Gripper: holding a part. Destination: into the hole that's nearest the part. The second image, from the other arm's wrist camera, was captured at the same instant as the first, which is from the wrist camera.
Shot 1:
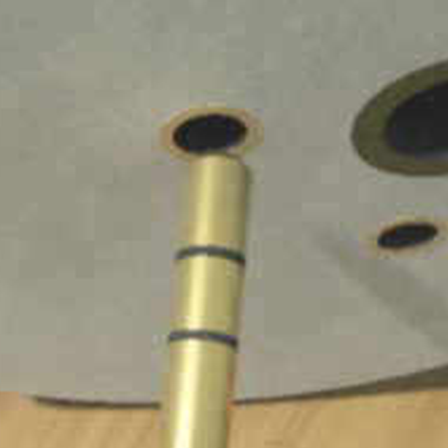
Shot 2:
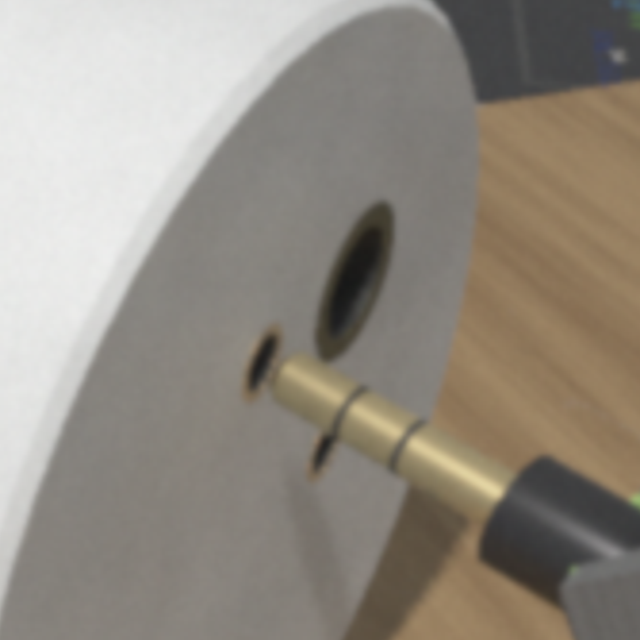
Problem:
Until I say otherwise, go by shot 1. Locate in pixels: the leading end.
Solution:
[220, 162]
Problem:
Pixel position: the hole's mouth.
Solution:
[210, 135]
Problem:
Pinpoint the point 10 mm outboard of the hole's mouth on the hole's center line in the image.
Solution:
[216, 237]
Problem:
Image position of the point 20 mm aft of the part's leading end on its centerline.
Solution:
[199, 377]
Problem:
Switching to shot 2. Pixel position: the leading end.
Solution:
[283, 373]
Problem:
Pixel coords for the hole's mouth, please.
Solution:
[262, 363]
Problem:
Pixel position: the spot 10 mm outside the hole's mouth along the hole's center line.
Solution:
[345, 393]
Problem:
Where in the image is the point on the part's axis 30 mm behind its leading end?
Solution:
[515, 509]
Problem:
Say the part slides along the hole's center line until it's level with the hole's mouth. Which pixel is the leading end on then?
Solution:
[264, 366]
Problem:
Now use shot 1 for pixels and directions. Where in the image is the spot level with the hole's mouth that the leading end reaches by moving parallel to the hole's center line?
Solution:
[218, 139]
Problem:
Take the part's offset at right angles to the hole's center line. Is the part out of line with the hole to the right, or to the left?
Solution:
right
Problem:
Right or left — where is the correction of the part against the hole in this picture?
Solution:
Left
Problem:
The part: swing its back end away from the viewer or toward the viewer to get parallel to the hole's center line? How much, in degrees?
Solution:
toward, 5.0°
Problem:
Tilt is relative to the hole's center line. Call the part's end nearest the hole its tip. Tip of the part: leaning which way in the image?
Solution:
Right
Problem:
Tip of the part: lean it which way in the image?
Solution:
Left
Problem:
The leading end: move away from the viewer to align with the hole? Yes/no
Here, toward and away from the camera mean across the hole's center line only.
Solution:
no
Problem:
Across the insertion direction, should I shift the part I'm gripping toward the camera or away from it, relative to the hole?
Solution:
I should shift it toward the camera.
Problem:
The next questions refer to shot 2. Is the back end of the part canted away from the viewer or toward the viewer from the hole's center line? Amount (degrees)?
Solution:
toward, 4.4°
